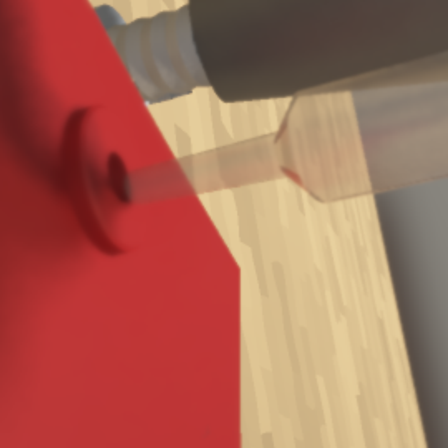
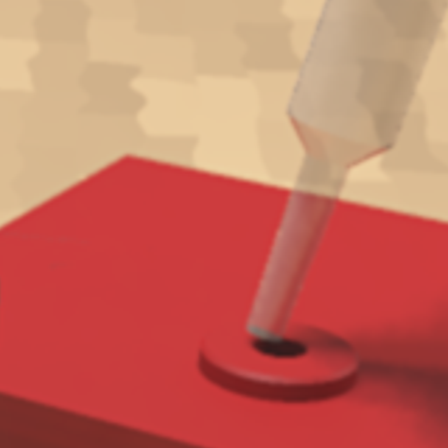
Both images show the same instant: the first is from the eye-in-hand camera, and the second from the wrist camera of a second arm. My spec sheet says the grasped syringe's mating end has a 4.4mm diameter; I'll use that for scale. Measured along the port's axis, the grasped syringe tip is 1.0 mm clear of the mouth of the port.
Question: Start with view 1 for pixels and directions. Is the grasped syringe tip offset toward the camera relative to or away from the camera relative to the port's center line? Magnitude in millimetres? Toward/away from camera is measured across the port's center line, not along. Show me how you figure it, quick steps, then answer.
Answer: View 1: tip at (135, 187), port at (119, 177)
View 2: tip at (263, 333), port at (279, 347)
Let g be the gap along the axis, d the offset away from view 1's camera, and s the offset downward in view 1
s ≈ 1.4 mm
In view 1 it looks 1.4 mm out along the axis: 0.93 g + 0.38 d = 1.4
In view 2 it looks -1.7 mm across the axis (right is positive): -0.88 d - 0.47 s = -1.7
Solving: g = 1.0 mm, d = 1.2 mm
Answer: away, 1.2 mm
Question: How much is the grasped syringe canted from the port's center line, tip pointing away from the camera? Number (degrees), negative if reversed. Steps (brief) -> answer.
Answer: If it were straight, the grasped syringe would be seen about 69° from end-on
It's seen about 54° from end-on
Its tail end leans 69 - 54 = 15° toward the camera, so its tip points away from the camera
Answer: 15
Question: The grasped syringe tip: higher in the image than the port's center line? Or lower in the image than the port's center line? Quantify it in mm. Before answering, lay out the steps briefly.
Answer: Tip at (135, 187), port at (119, 177)
Gap along the axis ≈ 1.0 mm
Pushed straight in, it lands at (126, 189)
Its miss has a component of 14.1 px down in the image
Scale that way ≈ 9.93 px/mm
Offset = 14.1 / 9.93 = 1.4 mm
Answer: lower, 1.4 mm
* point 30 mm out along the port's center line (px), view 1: (411, 102)
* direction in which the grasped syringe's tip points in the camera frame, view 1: [-0.89, 0.26, 0.37]
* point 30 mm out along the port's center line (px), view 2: (321, 35)
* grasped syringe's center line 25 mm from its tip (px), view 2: (357, 80)
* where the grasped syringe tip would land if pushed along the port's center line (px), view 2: (262, 343)
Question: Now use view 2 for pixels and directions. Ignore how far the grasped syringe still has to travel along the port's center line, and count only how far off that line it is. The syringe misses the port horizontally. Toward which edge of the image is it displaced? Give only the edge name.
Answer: left
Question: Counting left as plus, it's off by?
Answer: 1.7 mm
